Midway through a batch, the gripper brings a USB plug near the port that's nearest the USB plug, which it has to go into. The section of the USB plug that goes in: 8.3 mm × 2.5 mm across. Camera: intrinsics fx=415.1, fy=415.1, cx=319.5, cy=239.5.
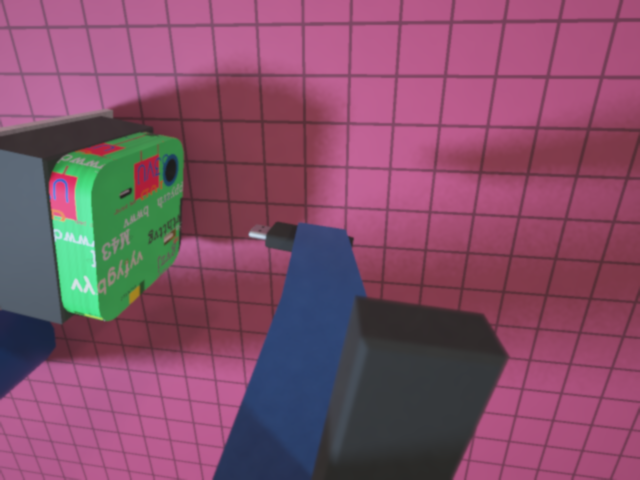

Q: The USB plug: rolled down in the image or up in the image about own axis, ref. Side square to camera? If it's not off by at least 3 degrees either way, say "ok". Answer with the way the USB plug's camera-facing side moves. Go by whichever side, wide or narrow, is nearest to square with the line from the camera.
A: Down

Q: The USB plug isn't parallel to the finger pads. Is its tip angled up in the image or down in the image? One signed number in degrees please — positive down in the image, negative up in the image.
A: +3

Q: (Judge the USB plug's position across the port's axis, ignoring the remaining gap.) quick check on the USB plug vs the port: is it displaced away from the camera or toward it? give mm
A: toward the camera, 7.3 mm

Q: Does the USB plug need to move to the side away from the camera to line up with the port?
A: Yes

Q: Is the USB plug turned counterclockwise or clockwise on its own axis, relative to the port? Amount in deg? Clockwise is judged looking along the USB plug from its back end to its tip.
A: 0 degrees

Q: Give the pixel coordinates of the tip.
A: (252, 230)

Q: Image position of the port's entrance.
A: (126, 193)

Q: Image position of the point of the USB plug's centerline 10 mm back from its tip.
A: (278, 235)

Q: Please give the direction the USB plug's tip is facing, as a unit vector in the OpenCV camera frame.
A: [-0.97, -0.18, 0.13]

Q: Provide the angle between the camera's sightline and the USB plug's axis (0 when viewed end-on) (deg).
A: 73

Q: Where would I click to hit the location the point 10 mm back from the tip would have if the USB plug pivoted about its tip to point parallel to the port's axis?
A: (278, 236)

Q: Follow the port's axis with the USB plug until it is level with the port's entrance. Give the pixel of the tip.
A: (113, 199)
